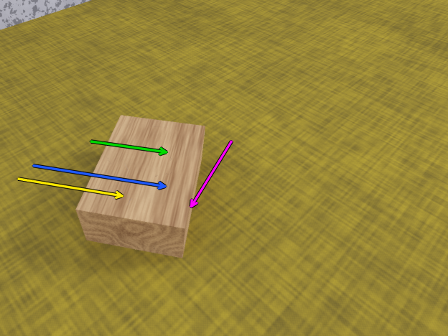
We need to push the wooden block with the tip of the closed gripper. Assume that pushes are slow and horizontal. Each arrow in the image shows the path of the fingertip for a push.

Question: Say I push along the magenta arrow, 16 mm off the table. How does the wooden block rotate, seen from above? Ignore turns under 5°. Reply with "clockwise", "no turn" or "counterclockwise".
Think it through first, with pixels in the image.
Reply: The push goes from [231, 141] to [191, 206].
In the image, it goes mostly down.
The center of mass is at [148, 180].
The push's line passes right of the center of mass.
Pushing down, right of the center of mass, turns it clockwise.
Answer: clockwise
